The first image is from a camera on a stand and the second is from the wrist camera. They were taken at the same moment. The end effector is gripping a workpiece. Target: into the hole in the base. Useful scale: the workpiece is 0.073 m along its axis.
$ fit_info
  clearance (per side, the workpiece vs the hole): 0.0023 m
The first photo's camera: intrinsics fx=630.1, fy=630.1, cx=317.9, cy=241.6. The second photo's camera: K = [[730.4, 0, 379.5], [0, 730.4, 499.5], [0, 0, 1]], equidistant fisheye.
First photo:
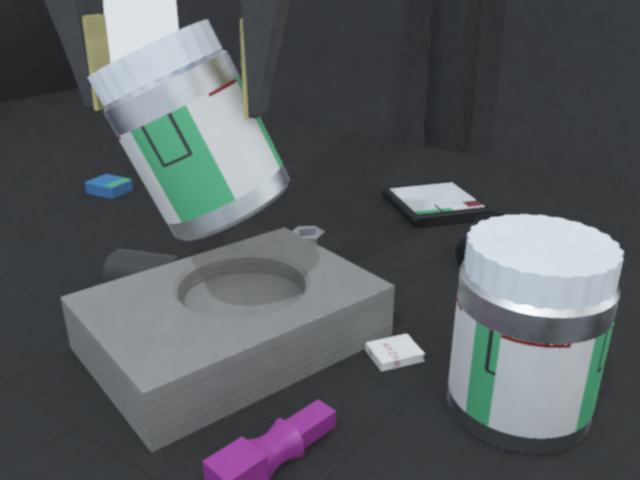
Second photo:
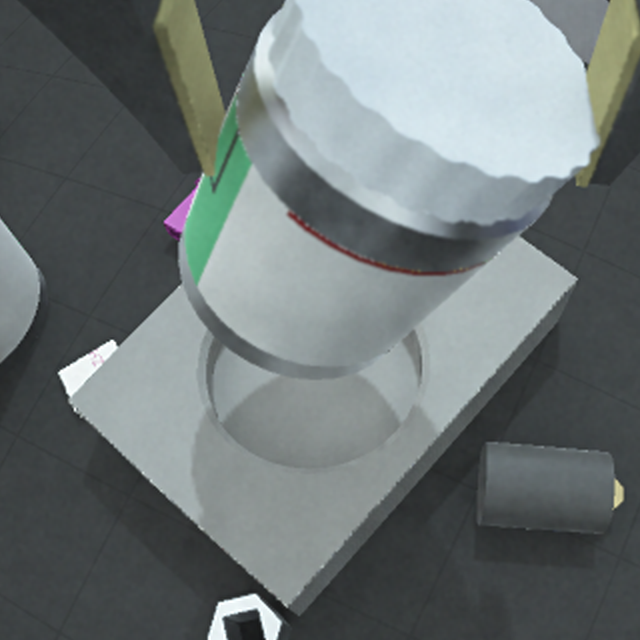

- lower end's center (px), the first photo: [234, 209]
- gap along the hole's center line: 38 mm
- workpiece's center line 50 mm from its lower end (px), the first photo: [177, 102]
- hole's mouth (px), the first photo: [242, 282]
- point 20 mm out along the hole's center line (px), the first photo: [239, 242]
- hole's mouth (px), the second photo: [312, 360]
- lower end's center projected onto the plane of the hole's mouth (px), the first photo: [239, 287]
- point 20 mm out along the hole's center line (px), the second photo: [304, 326]

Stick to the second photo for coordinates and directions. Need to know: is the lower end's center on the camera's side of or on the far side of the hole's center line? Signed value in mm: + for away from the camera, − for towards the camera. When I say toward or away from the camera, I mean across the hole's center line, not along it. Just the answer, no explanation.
5
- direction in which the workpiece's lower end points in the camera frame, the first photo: [0.42, 0.85, 0.32]
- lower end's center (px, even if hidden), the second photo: [297, 270]
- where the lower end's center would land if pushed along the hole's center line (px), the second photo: [312, 343]

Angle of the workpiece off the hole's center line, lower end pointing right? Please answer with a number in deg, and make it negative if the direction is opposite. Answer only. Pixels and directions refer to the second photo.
-24

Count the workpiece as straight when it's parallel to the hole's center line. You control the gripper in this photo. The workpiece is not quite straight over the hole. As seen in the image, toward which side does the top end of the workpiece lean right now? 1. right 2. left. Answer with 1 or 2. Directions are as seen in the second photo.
1
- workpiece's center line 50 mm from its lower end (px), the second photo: [394, 132]
